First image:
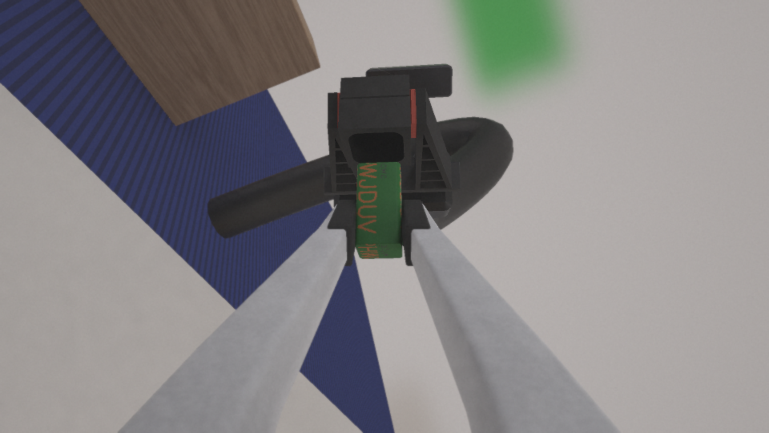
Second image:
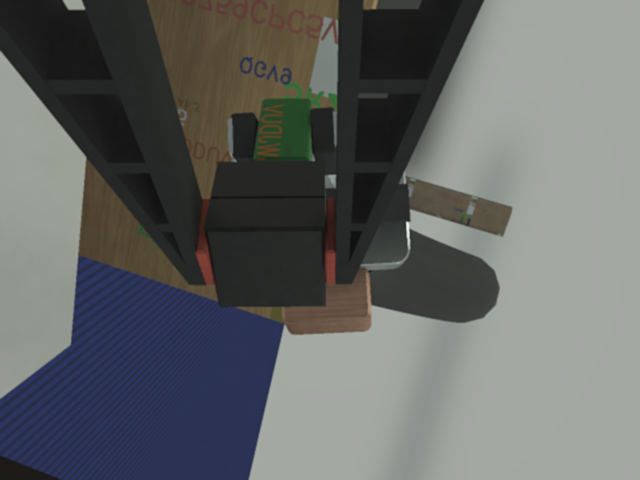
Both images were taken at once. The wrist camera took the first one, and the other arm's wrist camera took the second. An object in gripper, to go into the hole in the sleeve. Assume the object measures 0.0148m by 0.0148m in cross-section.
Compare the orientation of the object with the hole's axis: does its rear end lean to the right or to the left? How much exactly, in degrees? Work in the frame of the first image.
0°
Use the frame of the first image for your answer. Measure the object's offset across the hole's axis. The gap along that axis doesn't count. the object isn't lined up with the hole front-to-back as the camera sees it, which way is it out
forward, toward the camera
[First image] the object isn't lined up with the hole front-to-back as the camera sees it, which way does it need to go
back, away from the camera
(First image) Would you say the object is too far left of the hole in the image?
No
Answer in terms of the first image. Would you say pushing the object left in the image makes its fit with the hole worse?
No
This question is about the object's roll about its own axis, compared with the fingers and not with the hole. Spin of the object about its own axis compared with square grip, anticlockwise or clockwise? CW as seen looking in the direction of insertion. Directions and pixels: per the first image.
Anticlockwise
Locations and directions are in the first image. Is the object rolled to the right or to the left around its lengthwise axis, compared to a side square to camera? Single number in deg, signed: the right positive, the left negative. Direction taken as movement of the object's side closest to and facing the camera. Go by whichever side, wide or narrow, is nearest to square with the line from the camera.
-5
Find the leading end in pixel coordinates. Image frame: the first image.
(380, 173)
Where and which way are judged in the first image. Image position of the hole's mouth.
(377, 148)
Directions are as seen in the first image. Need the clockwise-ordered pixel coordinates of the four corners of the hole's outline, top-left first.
(346, 133), (403, 131), (404, 162), (354, 163)
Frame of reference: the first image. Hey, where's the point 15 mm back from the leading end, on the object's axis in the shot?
(379, 211)
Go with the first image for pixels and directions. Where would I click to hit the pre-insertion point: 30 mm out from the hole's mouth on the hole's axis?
(376, 222)
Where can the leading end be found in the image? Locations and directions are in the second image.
(282, 180)
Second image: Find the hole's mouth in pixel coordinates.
(274, 202)
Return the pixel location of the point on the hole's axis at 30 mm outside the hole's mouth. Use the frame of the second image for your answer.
(281, 135)
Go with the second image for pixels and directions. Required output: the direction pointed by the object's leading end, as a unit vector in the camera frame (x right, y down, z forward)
[0.01, 0.68, -0.73]
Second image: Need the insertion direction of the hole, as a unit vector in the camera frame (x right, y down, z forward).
[0.01, 0.68, -0.73]
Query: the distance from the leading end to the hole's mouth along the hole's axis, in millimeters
11.7
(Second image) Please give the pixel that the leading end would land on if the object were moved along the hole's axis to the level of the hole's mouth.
(280, 208)
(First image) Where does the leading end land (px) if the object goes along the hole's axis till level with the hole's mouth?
(380, 145)
